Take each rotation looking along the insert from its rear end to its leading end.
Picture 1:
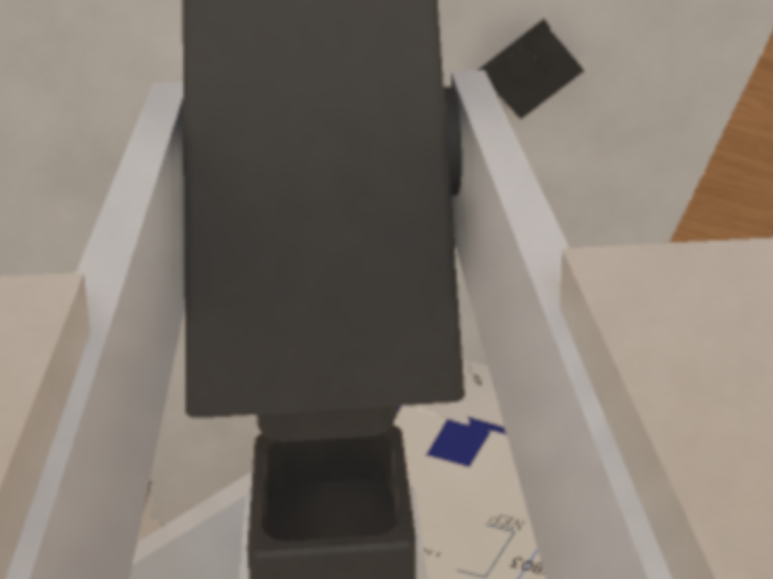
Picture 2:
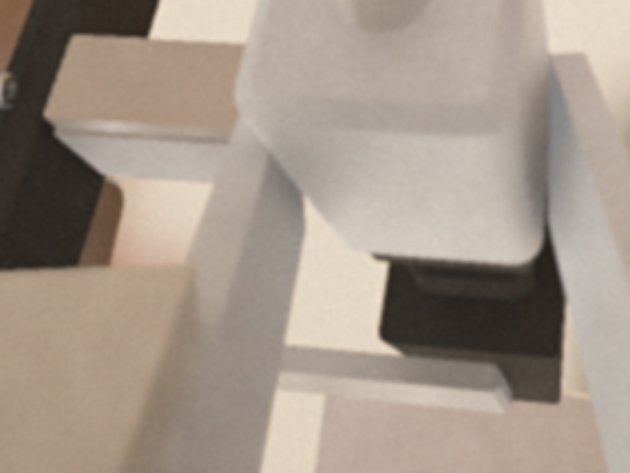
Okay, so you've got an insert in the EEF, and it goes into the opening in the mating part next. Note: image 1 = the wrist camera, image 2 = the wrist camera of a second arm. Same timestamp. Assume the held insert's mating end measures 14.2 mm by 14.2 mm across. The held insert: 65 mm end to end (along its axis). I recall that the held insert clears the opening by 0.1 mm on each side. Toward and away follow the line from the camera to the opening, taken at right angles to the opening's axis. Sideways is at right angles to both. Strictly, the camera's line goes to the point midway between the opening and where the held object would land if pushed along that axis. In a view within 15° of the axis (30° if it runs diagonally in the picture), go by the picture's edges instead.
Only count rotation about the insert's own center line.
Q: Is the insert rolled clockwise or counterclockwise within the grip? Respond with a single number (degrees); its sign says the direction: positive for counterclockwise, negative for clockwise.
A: 0

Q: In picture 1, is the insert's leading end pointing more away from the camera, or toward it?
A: away
